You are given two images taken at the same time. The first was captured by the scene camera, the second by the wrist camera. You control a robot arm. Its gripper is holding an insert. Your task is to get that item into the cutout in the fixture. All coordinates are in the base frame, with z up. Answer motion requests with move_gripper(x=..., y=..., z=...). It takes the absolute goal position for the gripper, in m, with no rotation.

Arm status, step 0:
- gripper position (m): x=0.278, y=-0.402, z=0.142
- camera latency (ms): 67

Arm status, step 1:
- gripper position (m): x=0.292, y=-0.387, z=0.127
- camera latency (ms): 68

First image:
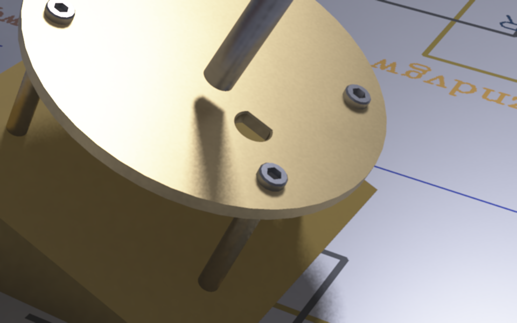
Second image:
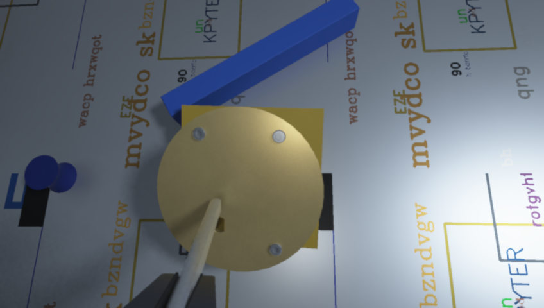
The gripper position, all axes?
x=0.292, y=-0.387, z=0.127
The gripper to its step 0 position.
move_gripper(x=0.278, y=-0.402, z=0.142)
